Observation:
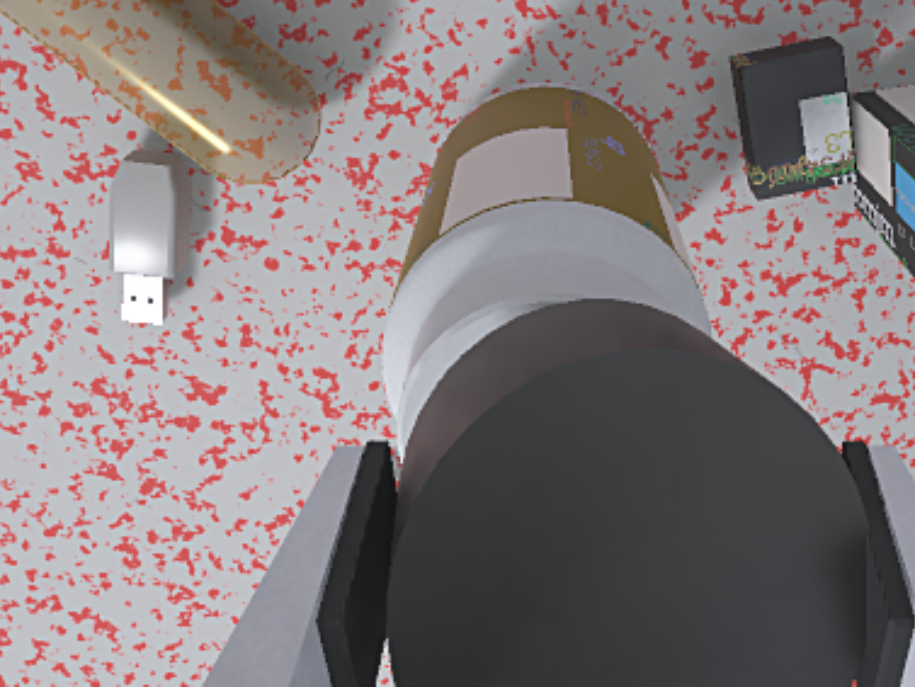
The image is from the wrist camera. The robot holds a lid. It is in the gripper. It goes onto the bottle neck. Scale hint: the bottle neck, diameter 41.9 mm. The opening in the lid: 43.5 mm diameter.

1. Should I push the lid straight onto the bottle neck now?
Not yet. Swing the lid's back end 7° left and 17° away from the camera, pivoting on its leading end. Move the lid 5.0 mm left and 0.8 mm away from the camera. Then slide it straight on.

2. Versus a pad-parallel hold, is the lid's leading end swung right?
no

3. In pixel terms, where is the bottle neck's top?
(550, 434)

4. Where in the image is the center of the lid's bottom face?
(592, 489)

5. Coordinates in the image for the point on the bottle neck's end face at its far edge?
(557, 555)

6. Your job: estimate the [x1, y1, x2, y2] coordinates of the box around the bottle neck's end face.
[403, 302, 696, 555]

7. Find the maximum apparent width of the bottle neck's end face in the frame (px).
295 px

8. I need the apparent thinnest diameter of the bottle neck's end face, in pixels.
252 px

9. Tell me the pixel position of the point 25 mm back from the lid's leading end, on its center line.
(633, 579)

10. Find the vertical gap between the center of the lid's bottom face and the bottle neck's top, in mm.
13.1 mm

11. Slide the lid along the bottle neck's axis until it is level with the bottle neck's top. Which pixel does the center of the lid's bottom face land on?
(587, 426)

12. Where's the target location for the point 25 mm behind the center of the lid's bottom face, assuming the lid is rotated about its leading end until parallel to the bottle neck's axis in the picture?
(606, 652)
